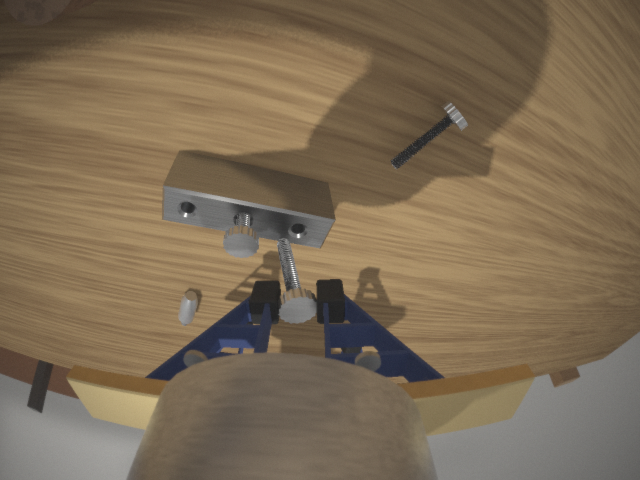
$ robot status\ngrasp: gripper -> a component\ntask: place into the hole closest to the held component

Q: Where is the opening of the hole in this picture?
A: [298, 230]

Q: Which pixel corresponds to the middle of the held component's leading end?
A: [283, 243]

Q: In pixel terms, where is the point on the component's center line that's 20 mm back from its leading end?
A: [290, 273]

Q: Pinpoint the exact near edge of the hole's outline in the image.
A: [298, 225]

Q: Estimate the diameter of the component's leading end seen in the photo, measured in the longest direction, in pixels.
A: 13 px

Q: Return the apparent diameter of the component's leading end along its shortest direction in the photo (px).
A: 10 px

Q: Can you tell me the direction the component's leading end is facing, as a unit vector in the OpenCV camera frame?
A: [-0.22, -0.59, 0.78]

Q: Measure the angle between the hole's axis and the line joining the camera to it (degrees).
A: 44.2°

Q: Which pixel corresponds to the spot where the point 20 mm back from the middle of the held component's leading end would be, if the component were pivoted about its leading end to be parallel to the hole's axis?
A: [284, 279]

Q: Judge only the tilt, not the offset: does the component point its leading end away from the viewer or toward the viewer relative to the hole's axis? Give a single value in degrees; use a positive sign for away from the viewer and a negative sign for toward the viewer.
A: 9.1

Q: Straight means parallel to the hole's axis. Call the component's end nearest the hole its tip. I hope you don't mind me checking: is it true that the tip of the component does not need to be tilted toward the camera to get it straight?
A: No

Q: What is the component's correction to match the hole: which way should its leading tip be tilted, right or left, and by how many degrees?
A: Right, 6.8 degrees

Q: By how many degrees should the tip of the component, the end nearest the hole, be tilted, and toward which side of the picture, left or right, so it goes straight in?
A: 6.8° to the right

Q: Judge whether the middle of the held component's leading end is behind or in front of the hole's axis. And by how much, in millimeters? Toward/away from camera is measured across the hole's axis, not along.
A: Behind, 4.7 mm

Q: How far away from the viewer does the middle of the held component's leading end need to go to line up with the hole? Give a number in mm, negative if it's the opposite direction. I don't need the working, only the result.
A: -4.7

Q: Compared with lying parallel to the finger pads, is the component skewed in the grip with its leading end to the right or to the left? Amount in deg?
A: Left, 11.7°
